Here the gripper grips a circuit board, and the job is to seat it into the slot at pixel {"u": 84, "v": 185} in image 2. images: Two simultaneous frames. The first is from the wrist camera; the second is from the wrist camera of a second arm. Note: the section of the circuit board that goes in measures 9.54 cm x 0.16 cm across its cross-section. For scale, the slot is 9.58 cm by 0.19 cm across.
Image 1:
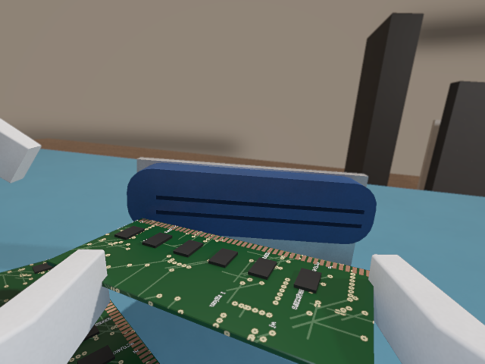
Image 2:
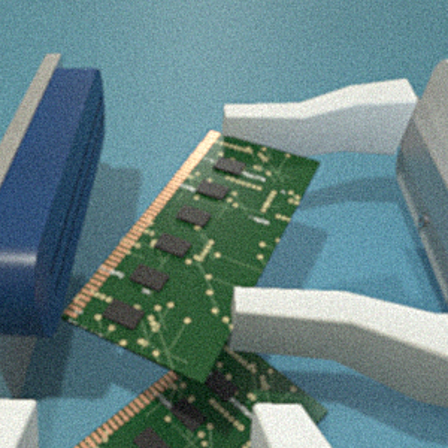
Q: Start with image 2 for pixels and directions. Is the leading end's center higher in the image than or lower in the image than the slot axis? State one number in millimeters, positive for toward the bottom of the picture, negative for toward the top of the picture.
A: 7

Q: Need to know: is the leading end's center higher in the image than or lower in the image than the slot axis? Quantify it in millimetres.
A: Lower, 7 mm

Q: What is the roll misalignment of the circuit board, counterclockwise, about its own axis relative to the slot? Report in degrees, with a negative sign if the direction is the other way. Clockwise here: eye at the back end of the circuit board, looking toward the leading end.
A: 3

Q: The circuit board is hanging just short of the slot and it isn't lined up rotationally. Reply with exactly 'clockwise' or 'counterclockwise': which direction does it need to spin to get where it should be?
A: clockwise

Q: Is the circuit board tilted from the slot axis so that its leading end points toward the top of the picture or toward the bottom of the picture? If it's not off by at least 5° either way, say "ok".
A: Up

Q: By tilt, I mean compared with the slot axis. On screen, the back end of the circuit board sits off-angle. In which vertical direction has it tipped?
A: Down

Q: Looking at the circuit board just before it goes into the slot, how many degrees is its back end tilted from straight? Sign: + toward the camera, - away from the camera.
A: +19°

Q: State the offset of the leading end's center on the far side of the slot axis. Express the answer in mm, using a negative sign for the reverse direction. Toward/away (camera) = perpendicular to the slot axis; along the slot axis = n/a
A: -8

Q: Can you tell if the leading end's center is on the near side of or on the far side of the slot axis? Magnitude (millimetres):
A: Near side, 8 mm

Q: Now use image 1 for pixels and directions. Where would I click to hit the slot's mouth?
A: (259, 219)

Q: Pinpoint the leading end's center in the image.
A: (236, 241)

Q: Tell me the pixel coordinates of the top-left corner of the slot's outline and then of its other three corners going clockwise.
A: (160, 210), (357, 224), (356, 228), (160, 214)

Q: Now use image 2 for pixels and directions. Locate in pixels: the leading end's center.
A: (148, 208)

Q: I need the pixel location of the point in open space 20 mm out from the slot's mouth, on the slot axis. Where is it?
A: (143, 187)

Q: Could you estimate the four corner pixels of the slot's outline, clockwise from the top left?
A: (102, 114), (103, 118), (57, 289), (55, 285)

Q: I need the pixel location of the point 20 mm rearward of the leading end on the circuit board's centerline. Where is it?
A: (205, 229)

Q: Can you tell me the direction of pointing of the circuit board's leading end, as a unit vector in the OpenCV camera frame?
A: [-0.88, -0.36, 0.33]

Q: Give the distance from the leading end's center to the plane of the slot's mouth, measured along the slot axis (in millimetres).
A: 22 mm

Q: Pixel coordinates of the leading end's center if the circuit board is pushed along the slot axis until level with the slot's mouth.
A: (79, 207)

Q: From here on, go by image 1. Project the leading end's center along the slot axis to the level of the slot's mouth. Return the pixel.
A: (237, 219)

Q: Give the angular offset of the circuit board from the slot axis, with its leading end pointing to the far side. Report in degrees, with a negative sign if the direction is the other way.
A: 2

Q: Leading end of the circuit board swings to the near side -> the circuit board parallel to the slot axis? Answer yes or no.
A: Yes
